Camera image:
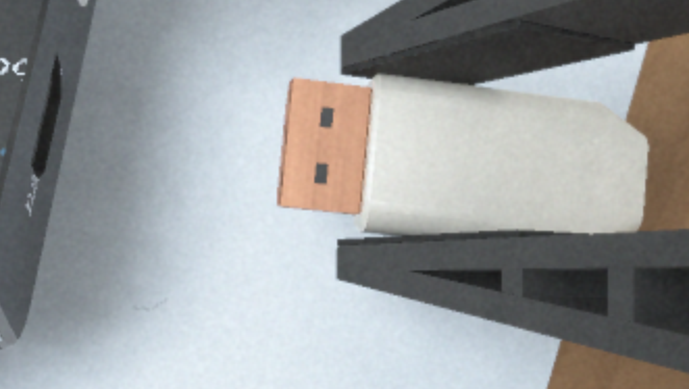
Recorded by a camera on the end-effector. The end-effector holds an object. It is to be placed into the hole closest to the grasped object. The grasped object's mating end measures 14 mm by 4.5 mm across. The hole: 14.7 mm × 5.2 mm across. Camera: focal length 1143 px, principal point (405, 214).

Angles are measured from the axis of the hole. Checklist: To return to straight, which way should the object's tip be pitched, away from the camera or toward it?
The tip should be pitched 8° away from the camera.
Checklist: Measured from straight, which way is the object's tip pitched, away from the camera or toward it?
The tip is pitched 8° toward the camera.
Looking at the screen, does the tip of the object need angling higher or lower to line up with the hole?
Lower
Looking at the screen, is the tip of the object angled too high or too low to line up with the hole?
Too high
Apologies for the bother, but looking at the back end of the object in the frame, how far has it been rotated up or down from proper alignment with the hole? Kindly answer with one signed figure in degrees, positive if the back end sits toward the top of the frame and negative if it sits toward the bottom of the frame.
-3°
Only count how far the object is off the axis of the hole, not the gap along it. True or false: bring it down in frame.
False
